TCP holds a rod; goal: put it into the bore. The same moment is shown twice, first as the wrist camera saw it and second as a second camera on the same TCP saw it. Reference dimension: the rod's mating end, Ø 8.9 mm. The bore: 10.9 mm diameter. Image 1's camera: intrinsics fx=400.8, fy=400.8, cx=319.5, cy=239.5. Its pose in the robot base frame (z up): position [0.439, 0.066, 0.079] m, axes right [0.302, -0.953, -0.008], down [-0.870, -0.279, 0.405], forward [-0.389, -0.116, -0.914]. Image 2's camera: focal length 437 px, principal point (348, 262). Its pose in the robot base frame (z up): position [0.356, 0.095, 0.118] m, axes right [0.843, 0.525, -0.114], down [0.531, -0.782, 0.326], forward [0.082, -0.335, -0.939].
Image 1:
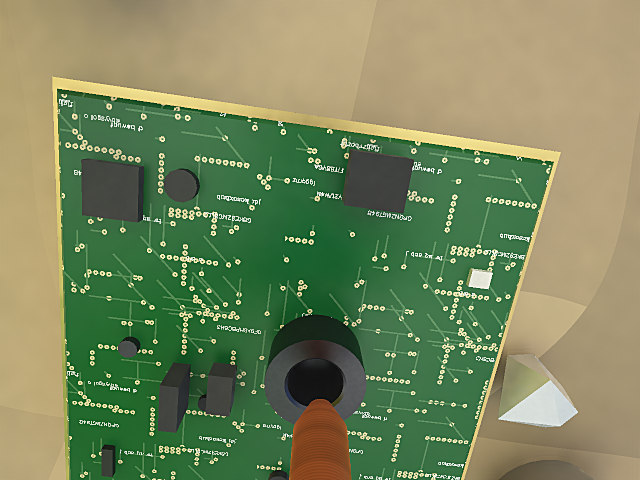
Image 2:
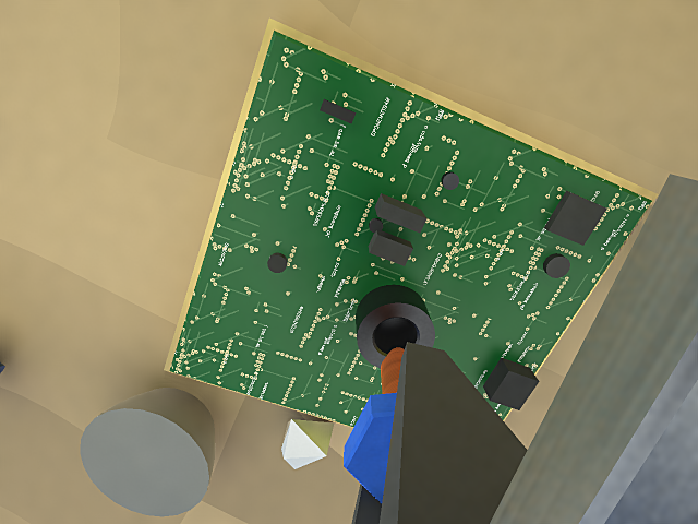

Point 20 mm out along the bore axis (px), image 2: (407, 389)

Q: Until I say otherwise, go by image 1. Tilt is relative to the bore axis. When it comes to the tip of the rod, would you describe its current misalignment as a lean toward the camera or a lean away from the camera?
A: Toward

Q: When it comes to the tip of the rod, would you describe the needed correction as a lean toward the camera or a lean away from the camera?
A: Away
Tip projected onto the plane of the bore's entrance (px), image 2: (394, 340)
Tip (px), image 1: (320, 409)
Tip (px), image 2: (397, 355)

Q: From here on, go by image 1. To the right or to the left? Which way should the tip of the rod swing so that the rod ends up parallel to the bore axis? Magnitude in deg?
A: Left, 1°
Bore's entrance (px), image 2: (396, 337)
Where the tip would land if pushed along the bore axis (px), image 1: (319, 386)
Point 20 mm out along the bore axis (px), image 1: (315, 471)
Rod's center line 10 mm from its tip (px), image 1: (320, 456)
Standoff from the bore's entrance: 7 mm
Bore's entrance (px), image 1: (315, 385)
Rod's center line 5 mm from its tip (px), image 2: (399, 368)

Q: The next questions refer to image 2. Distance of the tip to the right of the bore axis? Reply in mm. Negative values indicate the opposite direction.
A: 0
